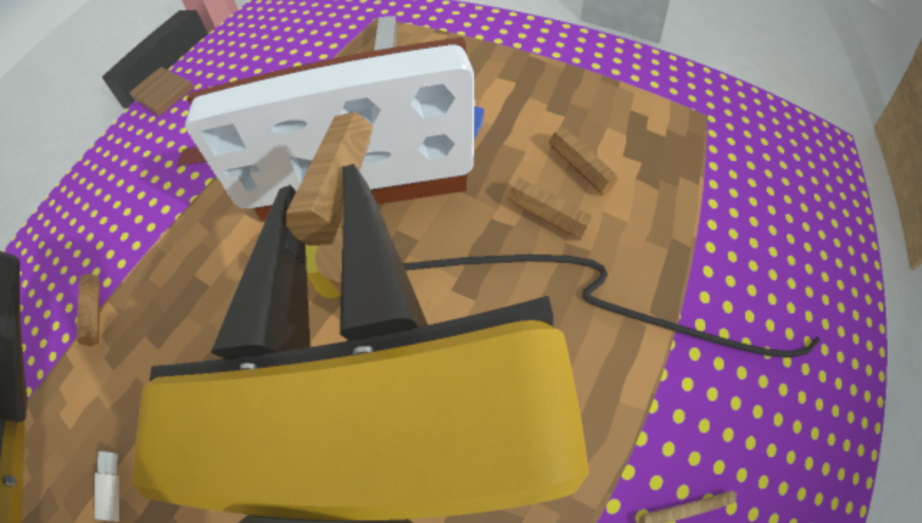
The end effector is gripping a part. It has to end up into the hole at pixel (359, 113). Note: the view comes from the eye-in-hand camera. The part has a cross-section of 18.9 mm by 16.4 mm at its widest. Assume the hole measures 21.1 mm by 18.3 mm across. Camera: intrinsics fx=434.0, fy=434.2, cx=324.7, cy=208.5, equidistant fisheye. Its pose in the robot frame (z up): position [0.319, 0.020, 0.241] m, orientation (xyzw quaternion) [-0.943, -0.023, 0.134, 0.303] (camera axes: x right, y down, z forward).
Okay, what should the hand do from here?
Swing the part's tail end 17° to the right and 8° away from the viewer, pivoting on its tip. Turn it 13° clockwise, as seen from its tail end. Move the part 4 mm to the right and 18 mm away from the viewer. Then push it straight in.
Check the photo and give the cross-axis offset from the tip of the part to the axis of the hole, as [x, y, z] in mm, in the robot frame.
[1.7, 0.2, -18.2]
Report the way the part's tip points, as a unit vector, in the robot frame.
[0.14, 0.98, -0.16]
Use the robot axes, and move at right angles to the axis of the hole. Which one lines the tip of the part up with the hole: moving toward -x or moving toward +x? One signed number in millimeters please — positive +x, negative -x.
2
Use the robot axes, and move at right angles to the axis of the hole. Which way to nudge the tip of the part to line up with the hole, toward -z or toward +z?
-z
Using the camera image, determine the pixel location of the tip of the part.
(352, 129)
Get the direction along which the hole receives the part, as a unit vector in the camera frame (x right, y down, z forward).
[-0.01, -0.80, 0.60]
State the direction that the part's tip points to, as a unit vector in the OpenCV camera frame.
[0.29, -0.71, 0.64]
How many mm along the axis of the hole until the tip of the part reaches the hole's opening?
31 mm
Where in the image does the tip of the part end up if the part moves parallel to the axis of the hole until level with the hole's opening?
(349, 85)
